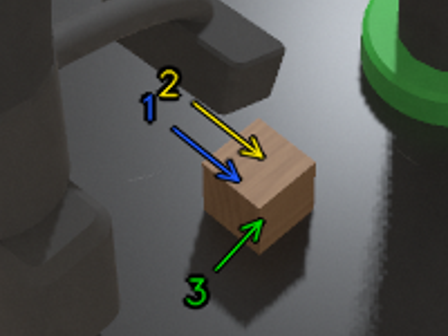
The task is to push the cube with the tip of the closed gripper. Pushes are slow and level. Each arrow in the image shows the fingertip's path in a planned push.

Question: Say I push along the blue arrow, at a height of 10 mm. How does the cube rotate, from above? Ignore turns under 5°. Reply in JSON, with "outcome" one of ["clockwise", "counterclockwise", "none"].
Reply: {"outcome": "none"}
